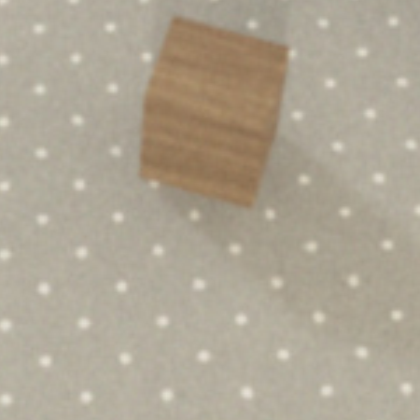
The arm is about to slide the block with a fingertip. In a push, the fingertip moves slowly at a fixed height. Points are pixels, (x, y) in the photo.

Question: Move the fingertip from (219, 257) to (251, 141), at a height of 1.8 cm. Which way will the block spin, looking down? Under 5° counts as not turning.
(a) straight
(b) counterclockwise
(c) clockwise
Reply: b
